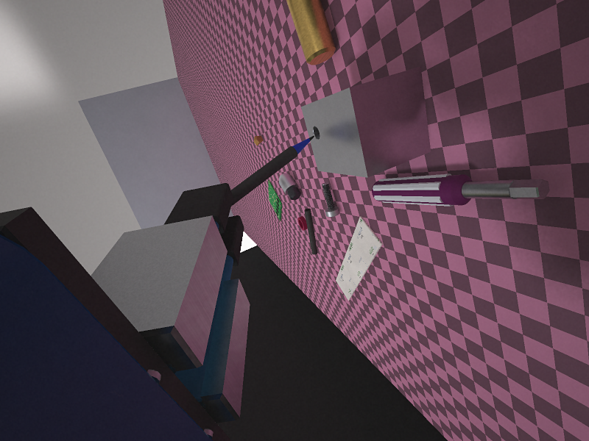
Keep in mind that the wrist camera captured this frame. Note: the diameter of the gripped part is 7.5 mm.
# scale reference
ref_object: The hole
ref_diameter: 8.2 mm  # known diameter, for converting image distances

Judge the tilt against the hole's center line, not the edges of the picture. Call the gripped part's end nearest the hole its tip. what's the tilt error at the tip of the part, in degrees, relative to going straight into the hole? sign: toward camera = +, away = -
-5.6°

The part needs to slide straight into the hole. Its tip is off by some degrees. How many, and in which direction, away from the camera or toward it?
5.6 degrees, away from the camera.

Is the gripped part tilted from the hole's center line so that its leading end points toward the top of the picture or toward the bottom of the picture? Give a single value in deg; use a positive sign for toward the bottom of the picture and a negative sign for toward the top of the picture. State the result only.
-15.5

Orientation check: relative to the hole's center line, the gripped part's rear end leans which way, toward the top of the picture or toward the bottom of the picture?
down

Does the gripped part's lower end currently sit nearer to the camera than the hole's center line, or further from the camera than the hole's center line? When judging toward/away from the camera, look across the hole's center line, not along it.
nearer
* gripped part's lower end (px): (313, 136)
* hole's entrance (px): (316, 133)
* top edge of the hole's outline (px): (314, 126)
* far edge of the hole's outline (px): (313, 134)
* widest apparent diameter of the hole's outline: 13 px
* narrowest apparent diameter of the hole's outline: 5 px
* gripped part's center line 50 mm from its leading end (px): (253, 181)
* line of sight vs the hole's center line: 64.4°
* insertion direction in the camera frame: [0.89, -0.38, 0.26]
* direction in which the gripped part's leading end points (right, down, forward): [0.74, -0.62, 0.27]
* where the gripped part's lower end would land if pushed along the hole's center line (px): (319, 134)
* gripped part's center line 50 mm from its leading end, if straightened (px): (240, 161)
